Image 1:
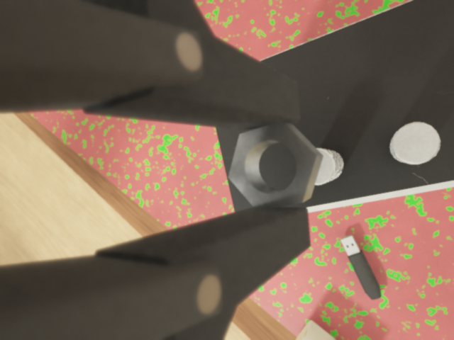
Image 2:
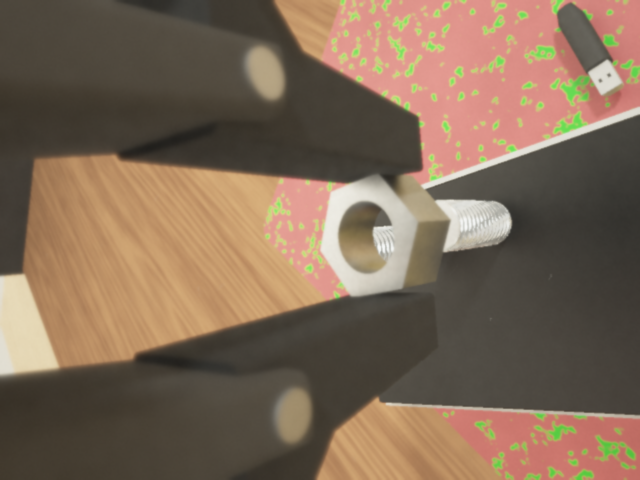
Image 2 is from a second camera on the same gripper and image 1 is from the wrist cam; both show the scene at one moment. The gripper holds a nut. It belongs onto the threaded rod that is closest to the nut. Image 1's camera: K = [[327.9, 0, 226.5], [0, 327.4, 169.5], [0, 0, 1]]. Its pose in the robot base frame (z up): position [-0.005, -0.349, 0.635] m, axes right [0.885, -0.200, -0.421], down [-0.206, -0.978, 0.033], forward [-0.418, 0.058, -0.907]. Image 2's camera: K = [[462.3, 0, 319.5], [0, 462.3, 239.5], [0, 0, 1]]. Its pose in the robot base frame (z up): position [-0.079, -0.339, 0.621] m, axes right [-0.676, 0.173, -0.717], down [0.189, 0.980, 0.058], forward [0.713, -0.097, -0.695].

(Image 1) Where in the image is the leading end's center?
(281, 166)
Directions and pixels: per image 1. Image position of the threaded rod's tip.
(315, 166)
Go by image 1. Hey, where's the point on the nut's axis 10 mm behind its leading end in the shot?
(270, 167)
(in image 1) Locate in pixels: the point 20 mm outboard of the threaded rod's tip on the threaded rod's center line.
(302, 168)
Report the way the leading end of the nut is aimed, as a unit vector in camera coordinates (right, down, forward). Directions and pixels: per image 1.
[0.42, -0.03, 0.91]
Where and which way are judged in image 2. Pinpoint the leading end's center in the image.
(400, 234)
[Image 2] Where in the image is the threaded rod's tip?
(436, 226)
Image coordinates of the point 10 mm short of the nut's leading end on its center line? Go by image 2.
(365, 237)
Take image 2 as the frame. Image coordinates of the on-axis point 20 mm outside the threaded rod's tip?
(381, 230)
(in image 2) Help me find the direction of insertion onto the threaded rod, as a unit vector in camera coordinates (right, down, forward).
[0.72, -0.06, 0.69]
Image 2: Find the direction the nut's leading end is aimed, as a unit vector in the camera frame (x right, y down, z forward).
[0.72, -0.06, 0.69]
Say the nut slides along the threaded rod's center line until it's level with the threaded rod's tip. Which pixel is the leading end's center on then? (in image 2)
(457, 229)
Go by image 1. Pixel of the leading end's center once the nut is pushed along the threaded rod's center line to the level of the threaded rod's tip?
(299, 164)
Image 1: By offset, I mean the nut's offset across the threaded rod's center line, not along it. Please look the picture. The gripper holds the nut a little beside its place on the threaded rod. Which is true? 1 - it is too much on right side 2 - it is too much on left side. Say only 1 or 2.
2
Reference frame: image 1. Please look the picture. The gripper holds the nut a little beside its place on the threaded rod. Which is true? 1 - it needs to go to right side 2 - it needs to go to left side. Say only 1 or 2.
1
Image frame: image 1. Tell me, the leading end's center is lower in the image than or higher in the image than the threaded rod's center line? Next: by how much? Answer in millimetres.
0.6 mm higher
